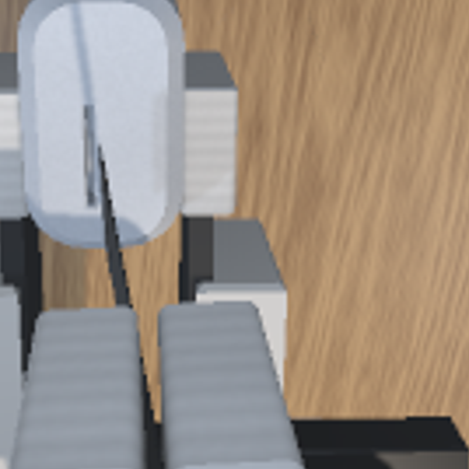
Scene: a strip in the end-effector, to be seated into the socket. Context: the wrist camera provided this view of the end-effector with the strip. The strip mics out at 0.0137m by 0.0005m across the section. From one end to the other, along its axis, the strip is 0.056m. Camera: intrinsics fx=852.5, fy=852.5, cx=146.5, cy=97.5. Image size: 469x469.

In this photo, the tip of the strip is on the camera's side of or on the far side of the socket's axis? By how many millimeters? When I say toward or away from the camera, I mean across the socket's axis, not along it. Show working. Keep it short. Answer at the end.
Tip at (102, 192), socket at (90, 157)
Gap along the axis ≈ 3.7 mm
Pushed straight in, it lands at (103, 180)
Its miss has a component of 21.8 px away from the camera
Scale that way ≈ 6.79 px/mm
Offset = 21.8 / 6.79 = 3.2 mm
Answer: 3.2 mm to the far side

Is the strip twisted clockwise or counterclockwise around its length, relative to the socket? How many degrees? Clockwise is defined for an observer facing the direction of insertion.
2° counterclockwise

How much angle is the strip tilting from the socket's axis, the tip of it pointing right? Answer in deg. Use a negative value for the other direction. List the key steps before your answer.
Tip at (102, 192)
30 mm back along its center line: (127, 332)
If it were straight, that would be at (95, 330)
The difference has a component of 32.8 px right
At about 10.22 px/mm, that's 32.8 / 10.22 = 3.2 mm
Its back end leans asin(3.2 / 30) = 6° that way, so its tip points left
Answer: -6

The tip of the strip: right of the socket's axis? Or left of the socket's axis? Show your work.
Tip at (102, 192), socket at (90, 157)
Gap along the axis ≈ 3.7 mm
Pushed straight in, it lands at (103, 180)
Its miss has a component of 14.5 px right
Scale that way ≈ 7.47 px/mm
Offset = 14.5 / 7.47 = 1.9 mm
Answer: Right

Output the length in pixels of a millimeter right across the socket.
7.5

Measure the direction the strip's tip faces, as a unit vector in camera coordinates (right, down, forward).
[-0.13, -0.35, 0.93]
